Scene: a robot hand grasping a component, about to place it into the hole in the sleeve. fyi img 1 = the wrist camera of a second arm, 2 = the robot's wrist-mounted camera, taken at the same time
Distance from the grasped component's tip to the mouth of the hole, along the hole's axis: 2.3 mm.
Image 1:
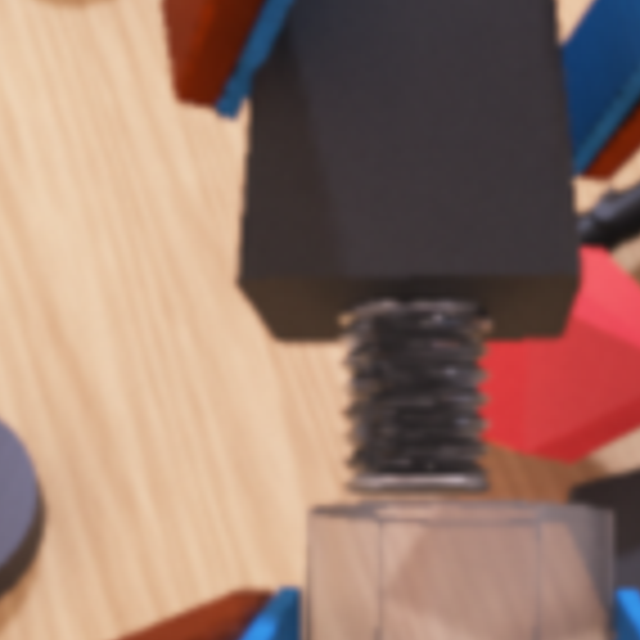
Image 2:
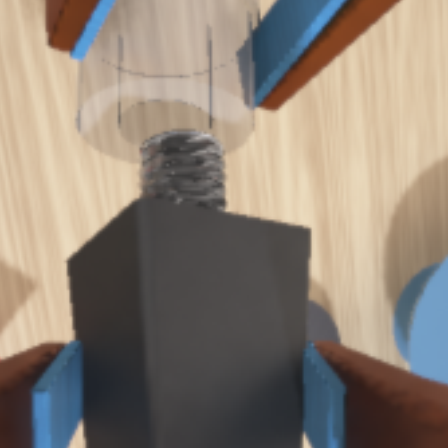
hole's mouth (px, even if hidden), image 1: (459, 513)
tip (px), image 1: (416, 493)
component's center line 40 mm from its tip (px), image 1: (411, 108)
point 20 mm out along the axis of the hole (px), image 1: (461, 318)
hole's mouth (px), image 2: (165, 126)
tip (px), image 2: (181, 149)
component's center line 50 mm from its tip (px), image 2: (190, 423)
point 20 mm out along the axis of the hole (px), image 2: (164, 232)
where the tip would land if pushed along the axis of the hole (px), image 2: (181, 138)
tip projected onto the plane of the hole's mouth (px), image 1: (416, 514)
